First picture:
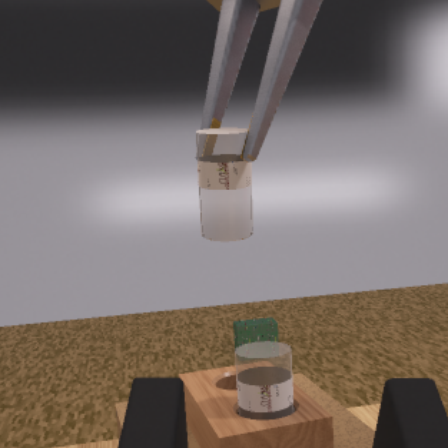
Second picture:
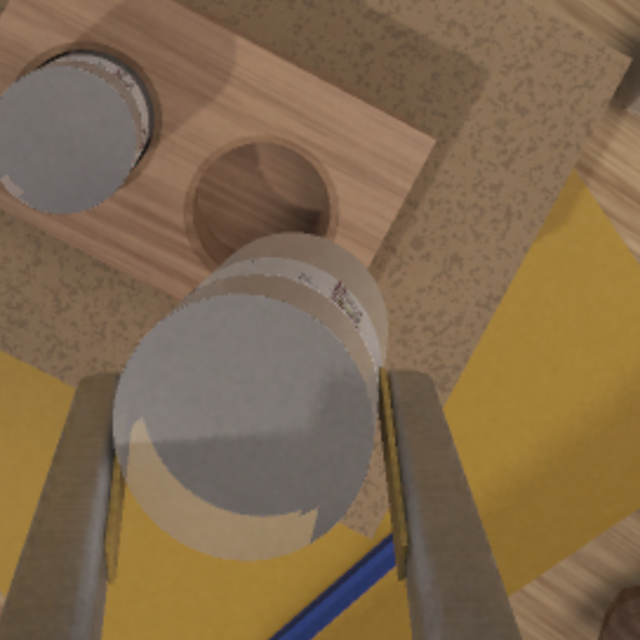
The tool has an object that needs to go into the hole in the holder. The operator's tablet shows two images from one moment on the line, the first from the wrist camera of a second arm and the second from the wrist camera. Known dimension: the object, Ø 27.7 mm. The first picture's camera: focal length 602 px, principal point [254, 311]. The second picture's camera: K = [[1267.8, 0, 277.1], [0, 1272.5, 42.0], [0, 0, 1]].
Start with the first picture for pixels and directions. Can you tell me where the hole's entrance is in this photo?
[241, 379]
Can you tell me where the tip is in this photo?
[227, 235]
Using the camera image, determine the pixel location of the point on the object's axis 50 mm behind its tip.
[223, 139]
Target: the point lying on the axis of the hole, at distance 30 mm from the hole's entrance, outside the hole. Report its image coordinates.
[238, 328]
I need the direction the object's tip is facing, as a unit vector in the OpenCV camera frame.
[0.02, 0.92, 0.39]
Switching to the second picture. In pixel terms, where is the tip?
[294, 326]
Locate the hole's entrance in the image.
[261, 213]
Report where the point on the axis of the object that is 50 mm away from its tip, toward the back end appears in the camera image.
[247, 416]
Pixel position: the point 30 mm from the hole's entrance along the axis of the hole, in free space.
[262, 244]
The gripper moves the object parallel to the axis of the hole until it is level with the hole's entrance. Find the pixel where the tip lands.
[281, 214]
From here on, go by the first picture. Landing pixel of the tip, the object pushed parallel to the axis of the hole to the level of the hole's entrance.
[236, 378]
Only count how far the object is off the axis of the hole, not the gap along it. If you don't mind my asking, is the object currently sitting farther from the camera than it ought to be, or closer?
farther
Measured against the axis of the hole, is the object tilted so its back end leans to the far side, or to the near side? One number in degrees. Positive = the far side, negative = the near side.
-9
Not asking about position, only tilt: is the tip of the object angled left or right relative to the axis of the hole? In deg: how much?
left, 1 degree
